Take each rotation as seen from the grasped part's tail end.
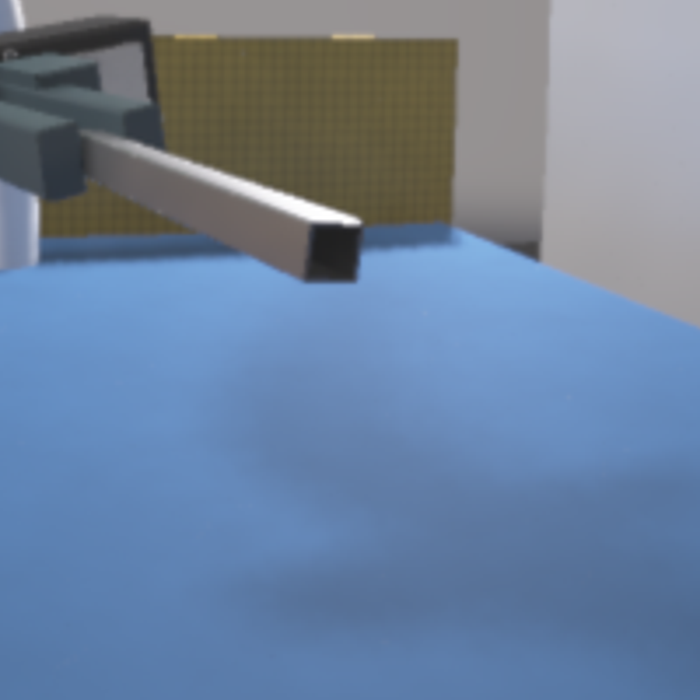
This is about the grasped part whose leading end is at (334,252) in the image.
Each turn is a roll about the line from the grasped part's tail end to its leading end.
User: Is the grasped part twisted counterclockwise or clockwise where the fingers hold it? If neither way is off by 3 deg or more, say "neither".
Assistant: Counterclockwise

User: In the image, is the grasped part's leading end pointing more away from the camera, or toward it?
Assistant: Toward
